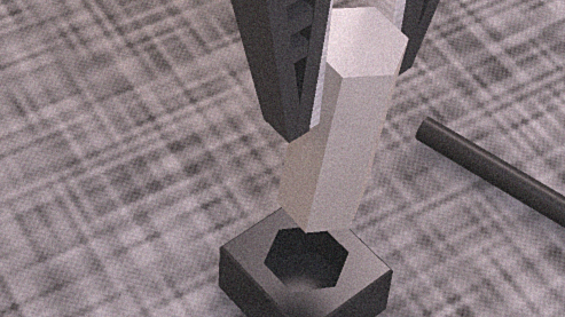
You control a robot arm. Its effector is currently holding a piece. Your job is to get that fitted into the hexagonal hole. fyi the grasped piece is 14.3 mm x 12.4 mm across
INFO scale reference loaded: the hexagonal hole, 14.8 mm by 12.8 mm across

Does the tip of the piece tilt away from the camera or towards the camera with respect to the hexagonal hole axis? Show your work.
If it were straight, the piece would be seen about 38° from end-on
It's seen about 35° from end-on
Its upper end leans 38 - 35 = 3° towards the camera, so its tip points away from the camera
Answer: Away

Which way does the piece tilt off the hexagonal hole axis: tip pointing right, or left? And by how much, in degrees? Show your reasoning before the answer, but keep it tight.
Tip at [320, 197]
30 mm back along its center line: [349, 80]
If it were straight, that would be at [335, 70]
The difference has a component of 15.2 px right
At about 6.95 px/mm, that's 15.2 / 6.95 = 2.2 mm
Its upper end leans asin(2.2 / 30) = 4° that way, so its tip points left
Answer: Left, 4°

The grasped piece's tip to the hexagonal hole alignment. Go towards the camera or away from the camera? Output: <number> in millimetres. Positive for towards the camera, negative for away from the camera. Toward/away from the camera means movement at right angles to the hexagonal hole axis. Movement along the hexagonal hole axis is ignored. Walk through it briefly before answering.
Tip at [320, 197], hexagonal hole at [306, 257]
Gap along the axis ≈ 17.1 mm
Pushed straight in, it lands at [313, 259]
Its miss has a component of 1.1 px towards the camera
Scale that way ≈ 4.94 px/mm
Offset = 1.1 / 4.94 = 0.2 mm
Answer: -0.2

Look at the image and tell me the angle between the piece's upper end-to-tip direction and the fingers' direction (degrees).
5°

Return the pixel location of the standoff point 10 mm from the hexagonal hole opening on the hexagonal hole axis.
[310, 222]

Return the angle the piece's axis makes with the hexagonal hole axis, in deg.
5°
